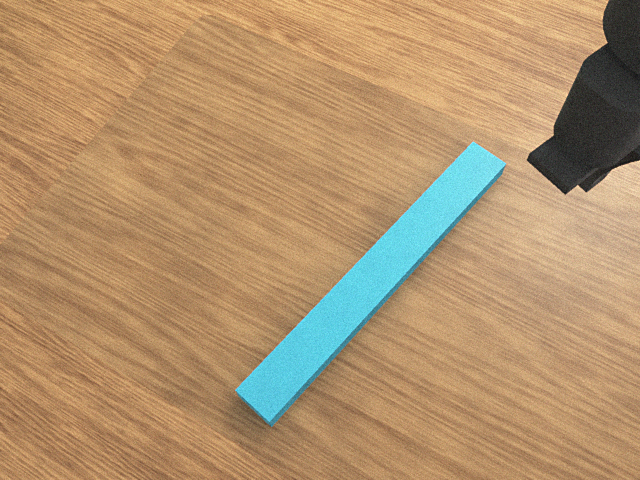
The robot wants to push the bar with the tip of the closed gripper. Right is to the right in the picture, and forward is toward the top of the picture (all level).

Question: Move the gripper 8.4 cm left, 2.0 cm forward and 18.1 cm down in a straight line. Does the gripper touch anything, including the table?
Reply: Yes
